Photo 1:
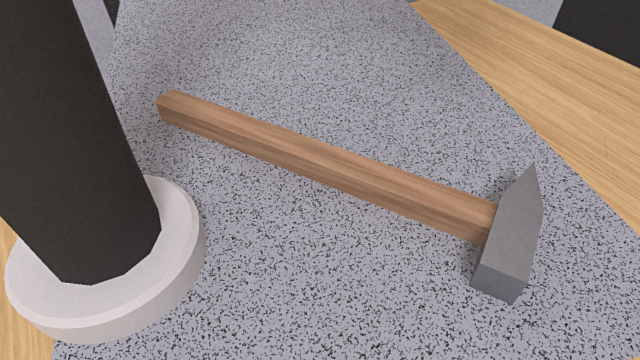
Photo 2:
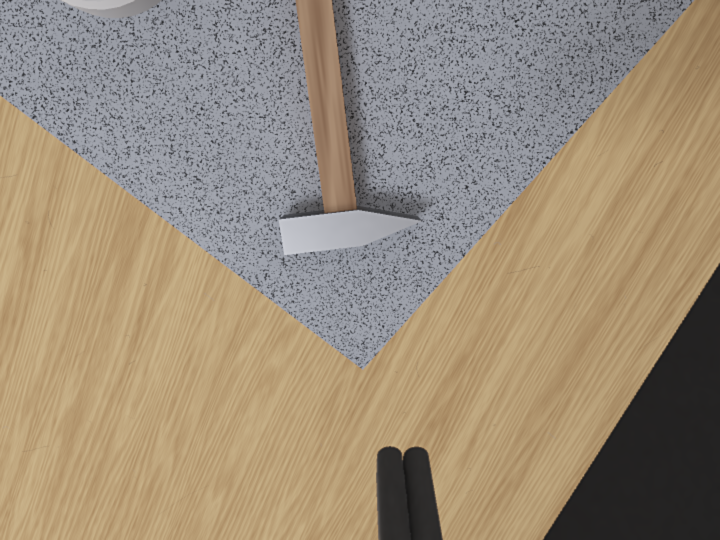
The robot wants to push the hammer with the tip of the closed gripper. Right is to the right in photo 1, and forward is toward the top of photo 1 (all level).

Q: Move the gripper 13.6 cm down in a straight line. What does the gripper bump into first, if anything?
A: Nothing
